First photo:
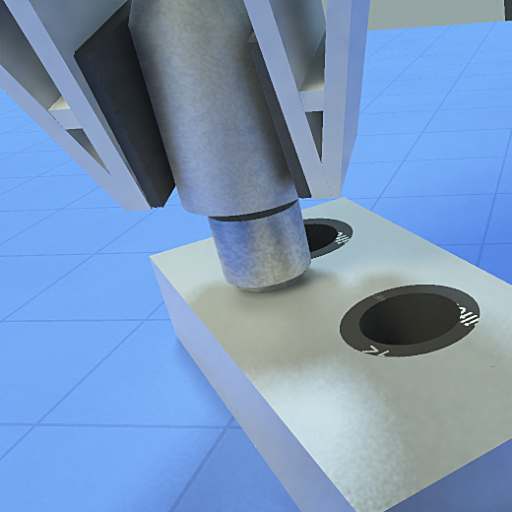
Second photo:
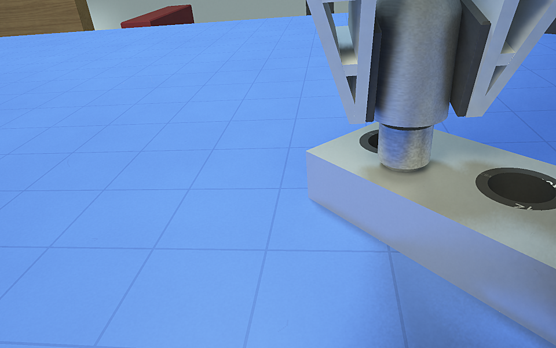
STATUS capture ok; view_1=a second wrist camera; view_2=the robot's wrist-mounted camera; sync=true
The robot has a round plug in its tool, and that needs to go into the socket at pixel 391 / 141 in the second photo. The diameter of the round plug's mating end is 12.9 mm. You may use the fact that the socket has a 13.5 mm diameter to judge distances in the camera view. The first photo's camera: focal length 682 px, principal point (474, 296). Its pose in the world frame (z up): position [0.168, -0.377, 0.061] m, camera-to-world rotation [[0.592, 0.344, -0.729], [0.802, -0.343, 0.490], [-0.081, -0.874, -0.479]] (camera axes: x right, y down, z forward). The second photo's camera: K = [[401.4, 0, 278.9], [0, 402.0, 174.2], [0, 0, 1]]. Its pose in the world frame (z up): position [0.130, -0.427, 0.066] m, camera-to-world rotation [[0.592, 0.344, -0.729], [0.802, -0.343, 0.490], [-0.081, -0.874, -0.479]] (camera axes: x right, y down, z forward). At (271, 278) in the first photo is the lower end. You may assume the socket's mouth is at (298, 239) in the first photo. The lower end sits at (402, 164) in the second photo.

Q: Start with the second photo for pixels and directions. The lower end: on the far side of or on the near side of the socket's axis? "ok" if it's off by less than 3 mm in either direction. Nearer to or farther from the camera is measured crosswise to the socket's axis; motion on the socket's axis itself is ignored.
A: Near side

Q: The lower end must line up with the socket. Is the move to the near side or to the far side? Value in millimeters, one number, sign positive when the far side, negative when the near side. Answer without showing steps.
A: +14.6

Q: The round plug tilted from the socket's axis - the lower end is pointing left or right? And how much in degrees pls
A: 0°

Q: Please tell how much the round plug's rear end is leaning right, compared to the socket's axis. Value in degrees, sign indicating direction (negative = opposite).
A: 0
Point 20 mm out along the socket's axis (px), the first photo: (272, 123)
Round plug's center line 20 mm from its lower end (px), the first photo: (239, 150)
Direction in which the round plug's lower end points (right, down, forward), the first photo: [0.07, 0.87, 0.48]
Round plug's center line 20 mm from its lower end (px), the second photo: (409, 88)
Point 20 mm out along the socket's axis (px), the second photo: (395, 72)
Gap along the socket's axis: 0.2 mm
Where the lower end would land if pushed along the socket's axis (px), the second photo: (402, 164)
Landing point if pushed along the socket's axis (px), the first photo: (271, 279)
